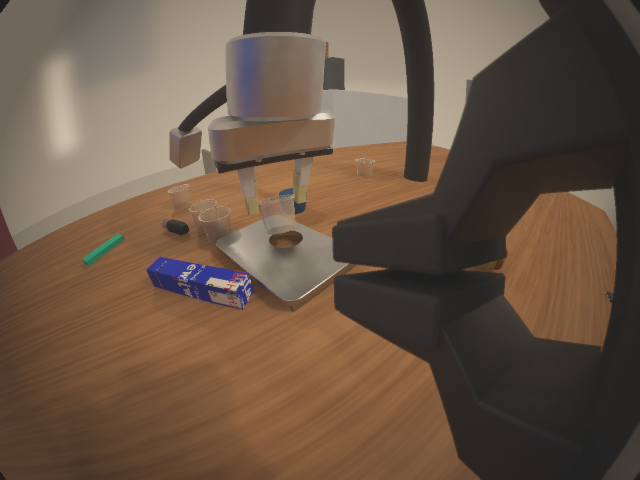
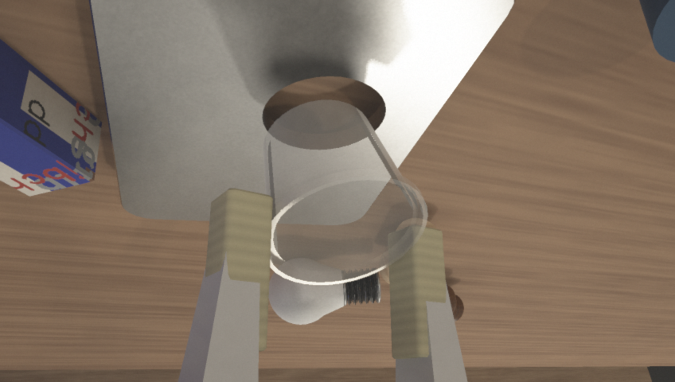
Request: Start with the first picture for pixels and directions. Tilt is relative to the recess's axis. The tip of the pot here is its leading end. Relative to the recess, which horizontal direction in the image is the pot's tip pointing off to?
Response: Right
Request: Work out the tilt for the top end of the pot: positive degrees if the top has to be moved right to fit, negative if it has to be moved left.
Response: +5°
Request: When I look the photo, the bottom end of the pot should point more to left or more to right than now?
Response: left
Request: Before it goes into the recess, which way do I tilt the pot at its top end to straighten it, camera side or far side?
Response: Camera side
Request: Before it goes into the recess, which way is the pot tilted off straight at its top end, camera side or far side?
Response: Far side
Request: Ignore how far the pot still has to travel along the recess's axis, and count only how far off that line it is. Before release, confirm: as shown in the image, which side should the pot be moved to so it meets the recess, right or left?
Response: Right
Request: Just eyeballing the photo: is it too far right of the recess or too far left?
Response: It's too far left.
